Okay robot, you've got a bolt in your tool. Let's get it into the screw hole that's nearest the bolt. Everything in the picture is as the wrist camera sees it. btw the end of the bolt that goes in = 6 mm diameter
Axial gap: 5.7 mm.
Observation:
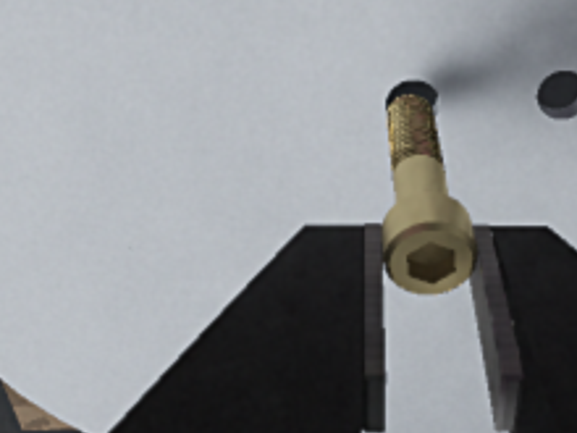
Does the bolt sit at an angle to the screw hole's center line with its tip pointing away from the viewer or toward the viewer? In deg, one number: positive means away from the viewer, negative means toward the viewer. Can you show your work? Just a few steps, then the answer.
Tip at (410, 114)
20 mm back along its center line: (423, 209)
If it were straight, that would be at (420, 195)
The difference has a component of 14.9 px away from the viewer
At about 8.26 px/mm, that's 14.9 / 8.26 = 1.8 mm
Its rear end leans asin(1.8 / 20) = 5° that way, so its tip points toward the viewer
So: -5

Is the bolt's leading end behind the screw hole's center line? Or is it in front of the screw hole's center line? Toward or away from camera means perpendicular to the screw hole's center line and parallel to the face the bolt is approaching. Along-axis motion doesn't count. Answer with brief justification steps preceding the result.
Tip at (410, 114), screw hole at (412, 104)
Gap along the axis ≈ 5.7 mm
Pushed straight in, it lands at (407, 96)
Its miss has a component of 9.1 px toward the viewer
Scale that way ≈ 7.07 px/mm
Offset = 9.1 / 7.07 = 1.3 mm
So: In front

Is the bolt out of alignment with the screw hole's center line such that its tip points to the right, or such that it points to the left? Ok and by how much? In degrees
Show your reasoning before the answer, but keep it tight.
Tip at (410, 114)
20 mm back along its center line: (423, 209)
If it were straight, that would be at (420, 195)
The difference has a component of 1.5 px to the right
At about 9.59 px/mm, that's 1.5 / 9.59 = 0.2 mm
Its rear end leans asin(0.2 / 20) = 1° that way, so its tip points to the left
So: 1° left

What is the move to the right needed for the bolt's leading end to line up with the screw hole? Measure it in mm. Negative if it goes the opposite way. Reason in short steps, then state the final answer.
Tip at (410, 114), screw hole at (412, 104)
Gap along the axis ≈ 5.7 mm
Pushed straight in, it lands at (407, 96)
Its miss has a component of 3.9 px to the left
Scale that way ≈ 7.79 px/mm
Offset = 3.9 / 7.79 = 0.5 mm
So: 0.5
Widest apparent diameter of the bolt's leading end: 47 px
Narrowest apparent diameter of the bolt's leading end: 40 px
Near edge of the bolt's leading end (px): (407, 94)
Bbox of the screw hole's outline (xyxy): [385, 79, 440, 129]
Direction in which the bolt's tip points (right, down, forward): [-0.04, -0.66, 0.75]
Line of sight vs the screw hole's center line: 24°
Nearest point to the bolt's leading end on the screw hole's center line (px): (415, 123)
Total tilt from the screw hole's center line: 5°
